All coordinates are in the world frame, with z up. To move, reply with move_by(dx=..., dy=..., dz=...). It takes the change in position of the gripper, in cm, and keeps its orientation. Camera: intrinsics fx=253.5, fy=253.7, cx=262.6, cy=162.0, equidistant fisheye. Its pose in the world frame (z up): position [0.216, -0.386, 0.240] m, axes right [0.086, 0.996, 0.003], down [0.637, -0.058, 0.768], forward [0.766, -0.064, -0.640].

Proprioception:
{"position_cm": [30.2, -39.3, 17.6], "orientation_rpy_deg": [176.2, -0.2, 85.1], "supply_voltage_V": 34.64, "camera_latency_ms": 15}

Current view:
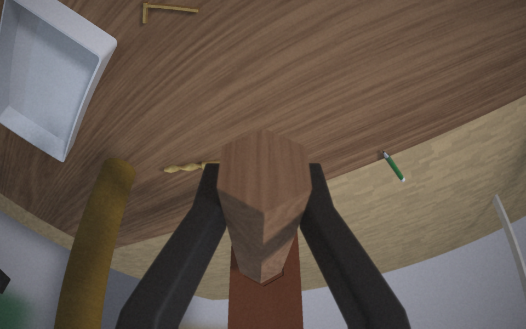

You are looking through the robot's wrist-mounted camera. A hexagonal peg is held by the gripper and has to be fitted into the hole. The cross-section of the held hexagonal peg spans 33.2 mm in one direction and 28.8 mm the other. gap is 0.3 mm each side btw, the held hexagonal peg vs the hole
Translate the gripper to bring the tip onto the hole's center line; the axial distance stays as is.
move_by(dx=0.0, dy=0.2, dz=-0.2)
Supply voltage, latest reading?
34.64 V
